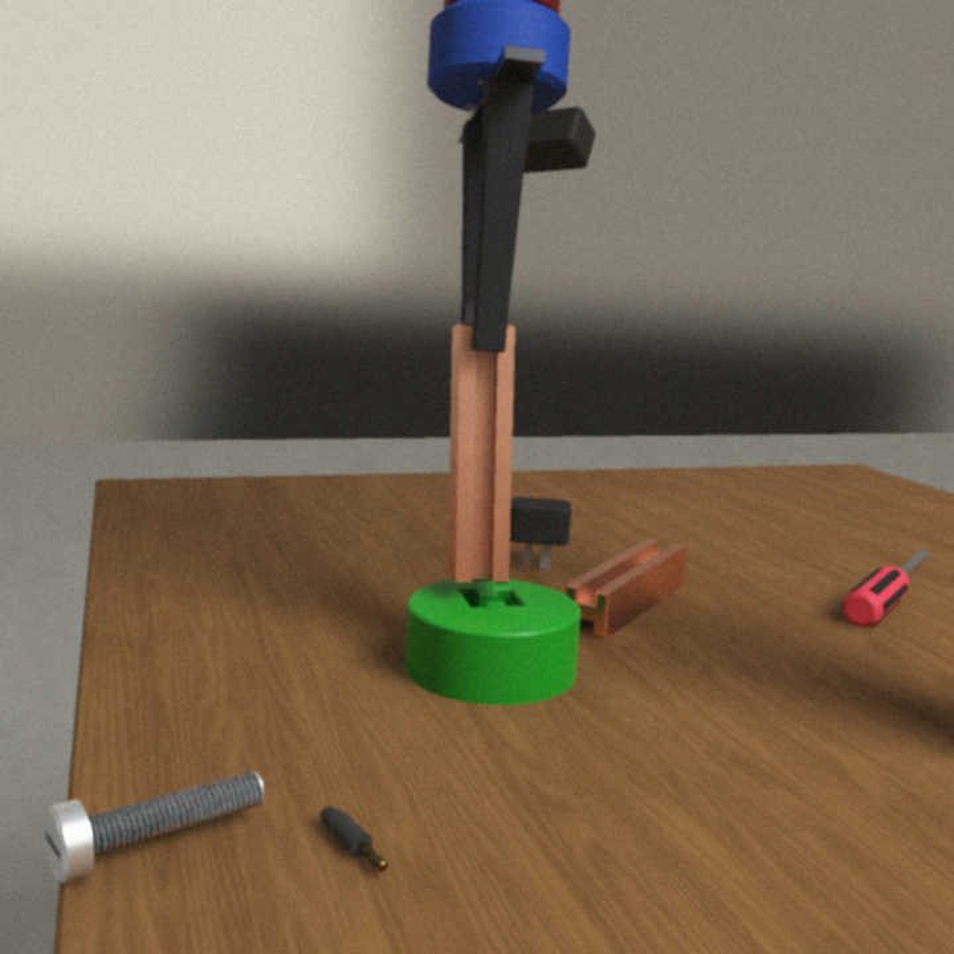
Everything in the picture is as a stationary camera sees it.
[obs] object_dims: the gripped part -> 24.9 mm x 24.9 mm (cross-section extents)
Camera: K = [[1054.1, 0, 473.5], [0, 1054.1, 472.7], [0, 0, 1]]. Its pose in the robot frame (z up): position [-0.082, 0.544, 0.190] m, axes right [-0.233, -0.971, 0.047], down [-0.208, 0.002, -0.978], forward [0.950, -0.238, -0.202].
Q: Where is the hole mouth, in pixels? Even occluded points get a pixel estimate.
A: [491, 597]

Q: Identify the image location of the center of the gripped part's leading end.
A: [477, 579]

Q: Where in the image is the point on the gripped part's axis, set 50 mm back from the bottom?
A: [479, 473]

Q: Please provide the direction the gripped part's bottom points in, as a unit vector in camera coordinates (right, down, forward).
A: [-0.02, 1.00, 0.09]

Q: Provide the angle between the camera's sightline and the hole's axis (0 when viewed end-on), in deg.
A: 71.7°

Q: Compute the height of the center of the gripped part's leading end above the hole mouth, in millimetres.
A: 8 mm

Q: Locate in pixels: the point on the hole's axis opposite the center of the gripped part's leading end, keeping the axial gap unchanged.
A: [492, 581]

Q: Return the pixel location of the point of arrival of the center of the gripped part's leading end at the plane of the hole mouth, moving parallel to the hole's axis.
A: [476, 595]

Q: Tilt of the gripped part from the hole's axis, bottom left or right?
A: right

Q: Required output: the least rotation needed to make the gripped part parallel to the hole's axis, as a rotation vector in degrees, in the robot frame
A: [0, -7, 0]

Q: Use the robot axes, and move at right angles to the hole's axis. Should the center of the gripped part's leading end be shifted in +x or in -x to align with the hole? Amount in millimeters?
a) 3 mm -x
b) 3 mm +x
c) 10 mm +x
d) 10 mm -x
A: a

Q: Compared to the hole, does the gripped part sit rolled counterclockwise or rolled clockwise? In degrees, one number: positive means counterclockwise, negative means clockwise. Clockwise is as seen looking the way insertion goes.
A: -4.2

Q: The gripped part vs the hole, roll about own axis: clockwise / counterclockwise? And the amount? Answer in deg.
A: clockwise, 4.2°

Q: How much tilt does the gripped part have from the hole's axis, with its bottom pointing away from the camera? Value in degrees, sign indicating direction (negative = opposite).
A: -6.5

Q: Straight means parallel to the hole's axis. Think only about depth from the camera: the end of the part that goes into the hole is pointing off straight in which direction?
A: Toward the camera

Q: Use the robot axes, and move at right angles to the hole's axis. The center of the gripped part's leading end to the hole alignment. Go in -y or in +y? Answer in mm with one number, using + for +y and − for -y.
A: -7

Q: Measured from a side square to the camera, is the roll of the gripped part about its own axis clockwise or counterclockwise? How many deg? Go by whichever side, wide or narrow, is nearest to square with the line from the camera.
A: counterclockwise, 10.0°

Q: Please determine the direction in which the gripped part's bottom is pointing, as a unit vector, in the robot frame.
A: [-0.12, 0.00, -0.99]
